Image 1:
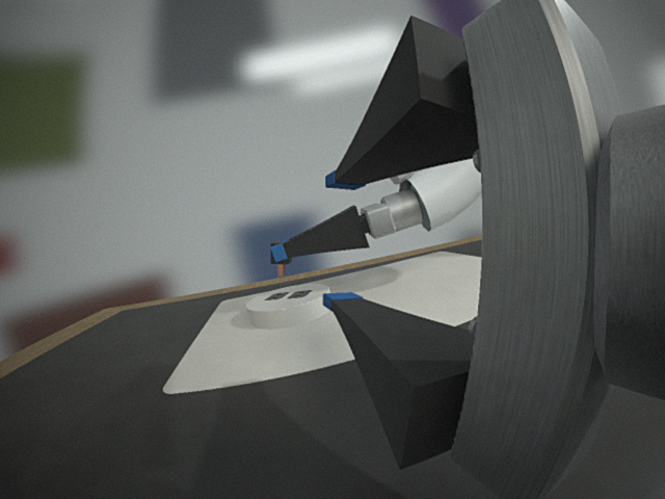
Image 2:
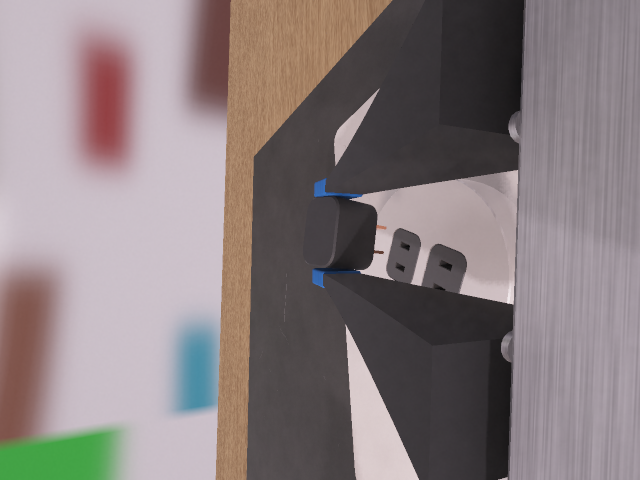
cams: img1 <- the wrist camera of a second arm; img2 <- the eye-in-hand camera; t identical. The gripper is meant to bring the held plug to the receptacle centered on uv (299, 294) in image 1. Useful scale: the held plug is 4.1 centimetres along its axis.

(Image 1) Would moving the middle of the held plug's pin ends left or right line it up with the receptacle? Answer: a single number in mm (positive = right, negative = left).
16.5
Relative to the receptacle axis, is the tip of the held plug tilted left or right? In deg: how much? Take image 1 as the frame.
Left, 12°
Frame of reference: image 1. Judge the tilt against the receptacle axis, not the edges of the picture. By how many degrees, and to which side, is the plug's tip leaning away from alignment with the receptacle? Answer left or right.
12 degrees, left
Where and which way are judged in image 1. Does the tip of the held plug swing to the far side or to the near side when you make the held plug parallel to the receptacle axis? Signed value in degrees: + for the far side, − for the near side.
1
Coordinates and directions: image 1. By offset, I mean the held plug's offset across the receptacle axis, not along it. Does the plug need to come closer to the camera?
Yes.
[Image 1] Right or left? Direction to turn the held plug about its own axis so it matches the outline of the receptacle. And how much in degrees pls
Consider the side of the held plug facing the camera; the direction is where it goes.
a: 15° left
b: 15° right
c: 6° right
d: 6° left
a
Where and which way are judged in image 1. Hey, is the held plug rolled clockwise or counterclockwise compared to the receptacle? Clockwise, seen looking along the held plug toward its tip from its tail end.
Counterclockwise
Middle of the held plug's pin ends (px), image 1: [281, 275]
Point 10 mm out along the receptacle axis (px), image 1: [297, 286]
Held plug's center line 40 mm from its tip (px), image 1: [281, 243]
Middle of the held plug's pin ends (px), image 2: [380, 240]
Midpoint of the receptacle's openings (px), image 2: [441, 277]
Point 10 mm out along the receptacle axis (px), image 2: [426, 277]
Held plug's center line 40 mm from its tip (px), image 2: [321, 231]
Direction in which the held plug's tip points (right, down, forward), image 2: [0.78, 0.10, 0.62]
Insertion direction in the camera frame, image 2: [0.89, 0.05, 0.45]
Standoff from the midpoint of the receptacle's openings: 22.7 mm
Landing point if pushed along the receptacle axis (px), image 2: [414, 242]
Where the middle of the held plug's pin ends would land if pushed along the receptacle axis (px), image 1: [285, 293]
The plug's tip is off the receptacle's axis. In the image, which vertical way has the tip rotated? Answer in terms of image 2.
Down
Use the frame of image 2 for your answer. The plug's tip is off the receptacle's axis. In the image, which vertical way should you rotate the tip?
Up
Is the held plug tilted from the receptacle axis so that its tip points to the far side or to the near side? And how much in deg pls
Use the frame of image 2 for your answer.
Far side, 12°
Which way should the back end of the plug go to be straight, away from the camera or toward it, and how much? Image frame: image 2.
Away from the camera, 12 degrees.
